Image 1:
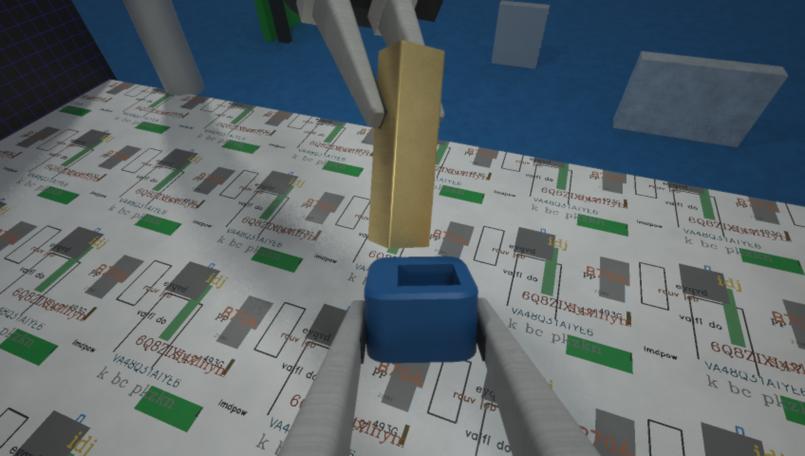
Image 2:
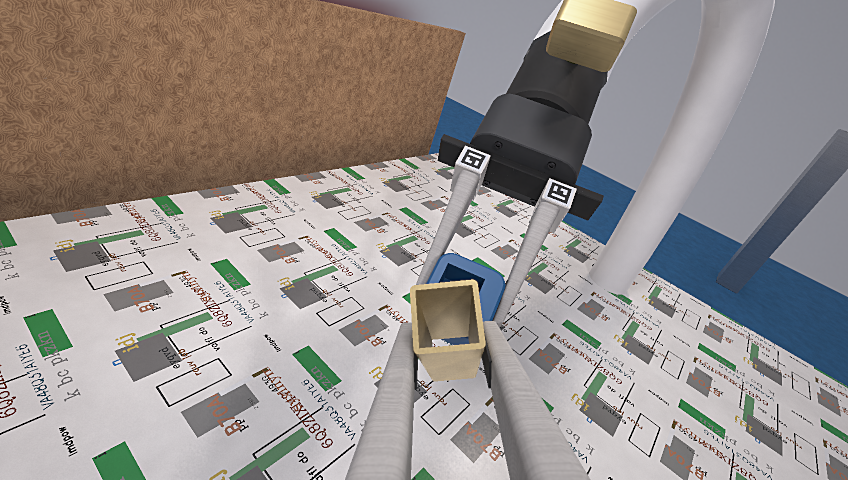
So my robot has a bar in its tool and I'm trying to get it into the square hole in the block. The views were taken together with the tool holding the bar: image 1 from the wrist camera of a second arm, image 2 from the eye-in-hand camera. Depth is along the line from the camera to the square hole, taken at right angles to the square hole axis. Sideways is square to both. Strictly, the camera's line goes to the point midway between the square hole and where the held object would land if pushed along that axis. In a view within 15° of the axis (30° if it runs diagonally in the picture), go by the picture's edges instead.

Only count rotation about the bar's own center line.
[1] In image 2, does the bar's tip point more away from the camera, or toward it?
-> Away
